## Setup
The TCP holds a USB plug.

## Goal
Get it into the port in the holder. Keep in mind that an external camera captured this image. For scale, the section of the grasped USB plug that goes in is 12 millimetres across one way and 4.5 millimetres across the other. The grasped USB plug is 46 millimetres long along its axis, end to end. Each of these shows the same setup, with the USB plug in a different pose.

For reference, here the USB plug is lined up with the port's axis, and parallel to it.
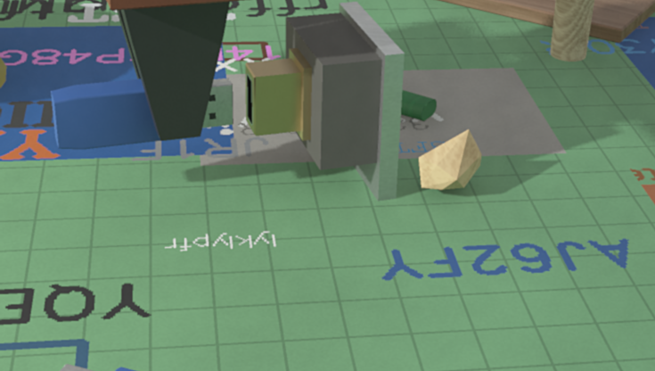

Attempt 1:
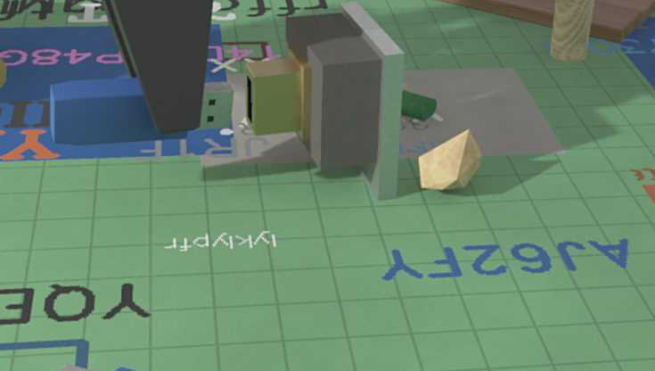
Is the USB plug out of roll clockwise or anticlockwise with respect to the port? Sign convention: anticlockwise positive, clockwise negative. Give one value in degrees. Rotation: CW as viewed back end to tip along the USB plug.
-9.4
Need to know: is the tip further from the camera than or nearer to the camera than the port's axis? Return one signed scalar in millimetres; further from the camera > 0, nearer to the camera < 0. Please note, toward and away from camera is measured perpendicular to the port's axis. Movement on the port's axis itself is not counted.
-1.9
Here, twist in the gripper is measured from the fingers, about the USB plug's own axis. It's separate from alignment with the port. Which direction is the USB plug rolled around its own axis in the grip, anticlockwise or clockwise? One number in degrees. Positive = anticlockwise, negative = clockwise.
-28.1
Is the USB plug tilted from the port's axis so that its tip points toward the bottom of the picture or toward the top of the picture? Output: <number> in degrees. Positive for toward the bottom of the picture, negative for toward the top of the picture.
2.9
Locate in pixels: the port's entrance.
[249, 99]
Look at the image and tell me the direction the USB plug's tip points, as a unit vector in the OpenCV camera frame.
[0.93, -0.08, 0.35]
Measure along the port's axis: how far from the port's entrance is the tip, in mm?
5.9 mm

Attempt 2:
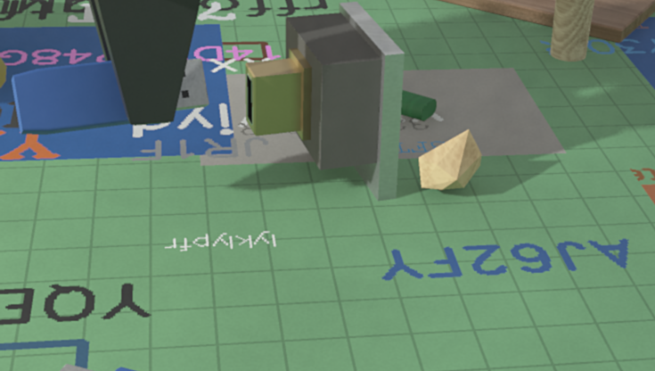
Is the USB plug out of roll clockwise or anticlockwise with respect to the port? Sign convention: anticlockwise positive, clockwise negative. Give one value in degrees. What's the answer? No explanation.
32.9
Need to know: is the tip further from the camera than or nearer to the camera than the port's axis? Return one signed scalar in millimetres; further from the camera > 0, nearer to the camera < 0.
-14.4
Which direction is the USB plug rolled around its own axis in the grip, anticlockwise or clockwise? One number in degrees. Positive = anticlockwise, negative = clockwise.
27.6
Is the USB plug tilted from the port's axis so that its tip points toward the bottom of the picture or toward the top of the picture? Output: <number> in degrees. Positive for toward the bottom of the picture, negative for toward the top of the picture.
-1.1
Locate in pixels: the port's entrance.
[249, 99]
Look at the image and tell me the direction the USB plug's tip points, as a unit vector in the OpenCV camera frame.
[0.92, -0.15, 0.35]
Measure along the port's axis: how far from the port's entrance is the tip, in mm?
14.7 mm

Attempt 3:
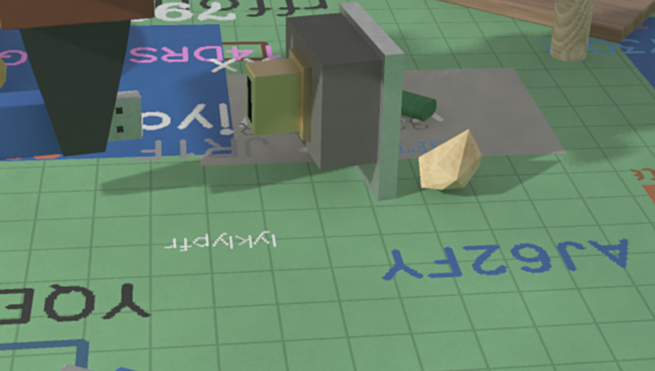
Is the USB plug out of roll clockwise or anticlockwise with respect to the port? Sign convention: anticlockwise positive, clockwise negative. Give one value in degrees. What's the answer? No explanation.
0.2
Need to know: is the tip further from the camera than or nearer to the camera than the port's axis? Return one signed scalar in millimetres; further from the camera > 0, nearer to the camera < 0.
-2.2
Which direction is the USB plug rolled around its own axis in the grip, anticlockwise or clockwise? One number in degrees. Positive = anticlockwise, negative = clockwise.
3.5
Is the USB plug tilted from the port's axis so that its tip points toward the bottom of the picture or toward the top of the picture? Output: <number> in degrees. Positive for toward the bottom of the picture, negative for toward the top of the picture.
1.1
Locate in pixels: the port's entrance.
[249, 99]
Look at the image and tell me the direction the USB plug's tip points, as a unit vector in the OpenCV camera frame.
[0.94, -0.11, 0.31]
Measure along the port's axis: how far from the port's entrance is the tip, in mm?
30.0 mm

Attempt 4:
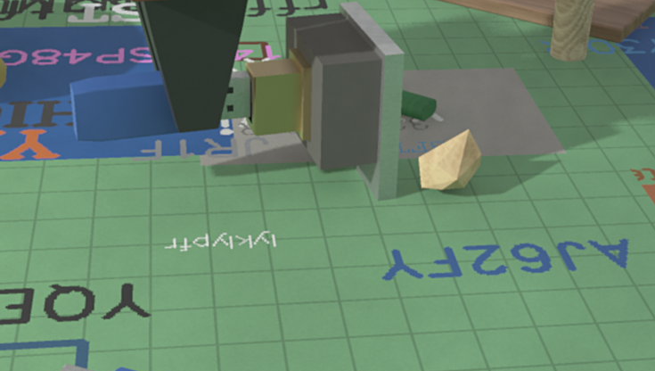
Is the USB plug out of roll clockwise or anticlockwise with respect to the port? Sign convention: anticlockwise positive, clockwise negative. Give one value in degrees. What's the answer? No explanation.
0.0
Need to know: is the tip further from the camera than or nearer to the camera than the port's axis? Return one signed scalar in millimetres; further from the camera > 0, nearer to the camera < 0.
-0.4
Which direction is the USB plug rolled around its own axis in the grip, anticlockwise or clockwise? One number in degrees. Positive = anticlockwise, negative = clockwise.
0.0
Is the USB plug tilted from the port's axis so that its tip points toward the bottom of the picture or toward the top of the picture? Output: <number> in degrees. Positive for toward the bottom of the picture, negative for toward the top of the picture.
0.0
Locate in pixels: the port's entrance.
[249, 99]
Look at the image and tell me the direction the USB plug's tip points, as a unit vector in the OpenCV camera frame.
[0.94, -0.13, 0.31]
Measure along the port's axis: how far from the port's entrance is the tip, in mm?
0.2 mm

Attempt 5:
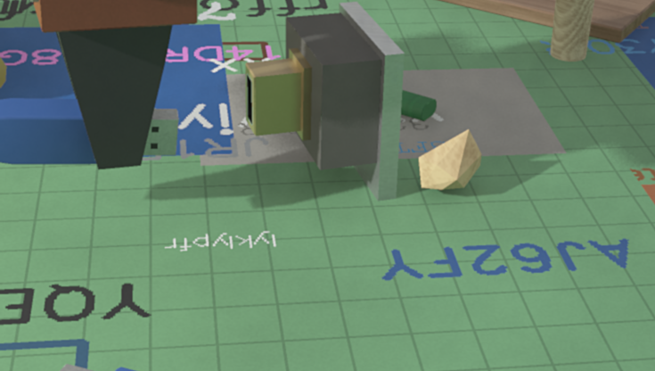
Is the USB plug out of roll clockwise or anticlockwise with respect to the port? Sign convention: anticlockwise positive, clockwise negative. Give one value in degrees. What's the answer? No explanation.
-12.6
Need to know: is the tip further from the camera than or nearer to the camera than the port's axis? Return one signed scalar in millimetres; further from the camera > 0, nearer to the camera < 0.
-12.5
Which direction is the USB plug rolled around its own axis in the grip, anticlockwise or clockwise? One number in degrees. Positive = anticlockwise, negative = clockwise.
-12.9
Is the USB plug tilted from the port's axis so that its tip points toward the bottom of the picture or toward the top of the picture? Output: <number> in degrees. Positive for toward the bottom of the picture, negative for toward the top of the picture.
6.6
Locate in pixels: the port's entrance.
[249, 99]
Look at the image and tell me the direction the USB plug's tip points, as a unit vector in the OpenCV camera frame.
[0.96, -0.01, 0.26]
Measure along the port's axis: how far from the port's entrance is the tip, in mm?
22.8 mm

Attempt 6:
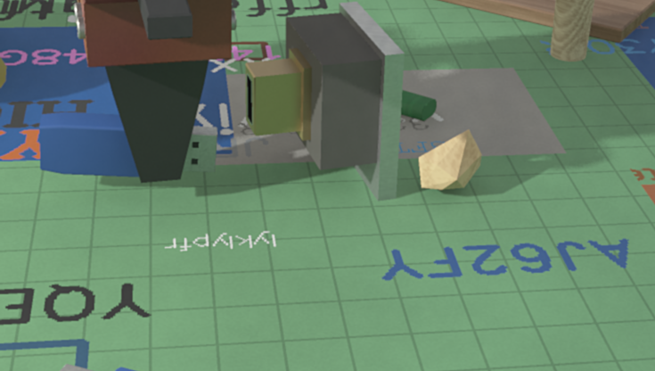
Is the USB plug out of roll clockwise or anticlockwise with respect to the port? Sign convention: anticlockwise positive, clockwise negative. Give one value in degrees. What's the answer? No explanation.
-4.0
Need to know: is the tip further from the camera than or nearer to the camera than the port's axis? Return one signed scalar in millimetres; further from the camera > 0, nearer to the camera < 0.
6.5
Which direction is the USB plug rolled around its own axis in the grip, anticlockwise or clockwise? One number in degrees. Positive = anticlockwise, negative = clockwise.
-0.1
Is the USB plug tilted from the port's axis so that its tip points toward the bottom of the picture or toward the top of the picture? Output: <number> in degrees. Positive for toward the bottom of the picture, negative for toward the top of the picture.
9.1
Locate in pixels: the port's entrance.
[249, 99]
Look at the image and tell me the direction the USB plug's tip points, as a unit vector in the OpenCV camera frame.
[0.98, 0.04, 0.17]
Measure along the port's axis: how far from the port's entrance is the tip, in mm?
9.6 mm

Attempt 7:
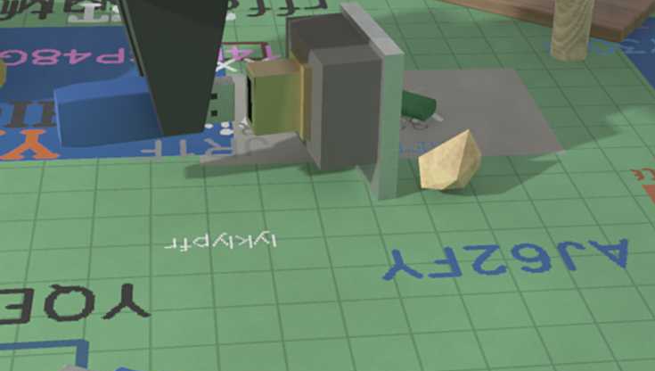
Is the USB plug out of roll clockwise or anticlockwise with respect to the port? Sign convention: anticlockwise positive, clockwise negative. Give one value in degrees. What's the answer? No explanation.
-6.0
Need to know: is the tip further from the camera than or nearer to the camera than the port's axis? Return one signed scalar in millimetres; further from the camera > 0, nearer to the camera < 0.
1.4
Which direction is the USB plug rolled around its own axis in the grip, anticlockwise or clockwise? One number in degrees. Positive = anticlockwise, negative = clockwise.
-12.3
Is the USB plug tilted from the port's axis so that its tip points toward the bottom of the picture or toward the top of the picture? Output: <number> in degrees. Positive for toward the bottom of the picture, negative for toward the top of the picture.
-0.5
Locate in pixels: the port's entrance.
[249, 99]
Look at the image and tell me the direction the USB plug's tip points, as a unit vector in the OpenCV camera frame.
[0.94, -0.14, 0.30]
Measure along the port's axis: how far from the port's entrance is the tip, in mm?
4.2 mm
